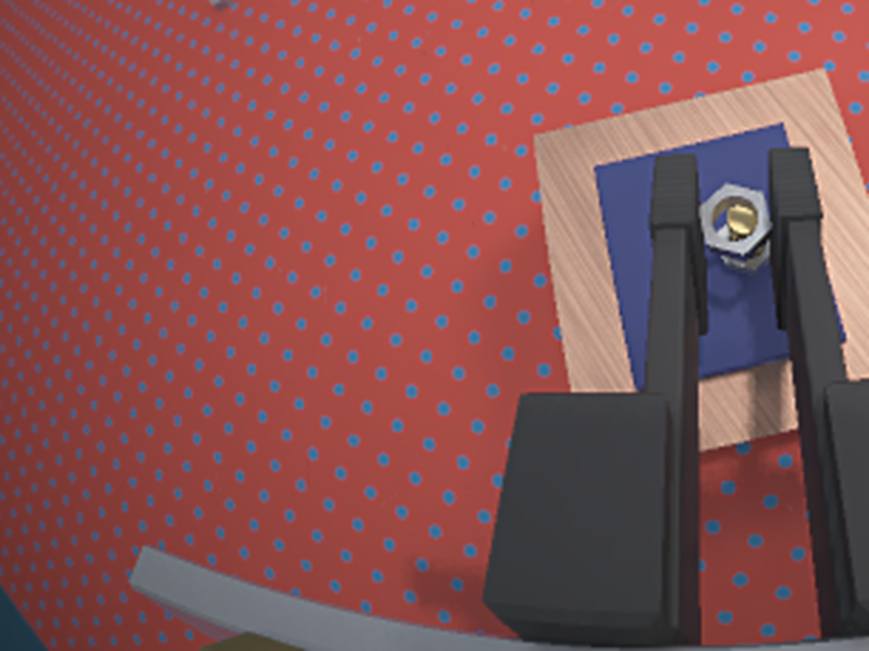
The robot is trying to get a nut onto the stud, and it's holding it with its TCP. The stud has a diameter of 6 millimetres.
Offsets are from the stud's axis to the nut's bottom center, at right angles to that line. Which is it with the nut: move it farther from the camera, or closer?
Move it farther from the camera, 3.1 mm.

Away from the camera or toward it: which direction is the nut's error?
Toward the camera.

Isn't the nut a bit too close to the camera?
Yes

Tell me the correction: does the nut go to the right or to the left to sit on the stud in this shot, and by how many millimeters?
To the right, 1.4 millimeters
